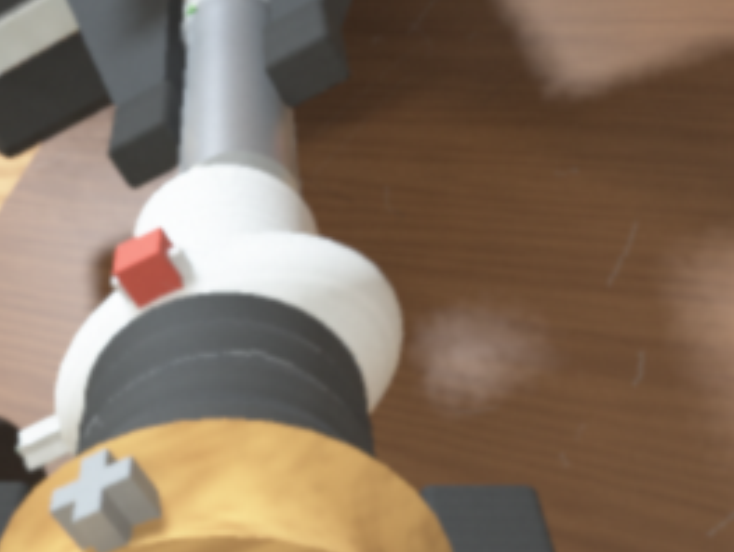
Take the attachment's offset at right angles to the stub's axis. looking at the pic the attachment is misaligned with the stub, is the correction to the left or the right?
to the right
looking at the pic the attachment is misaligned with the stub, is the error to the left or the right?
to the left
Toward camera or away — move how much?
3.0 mm away from the camera.
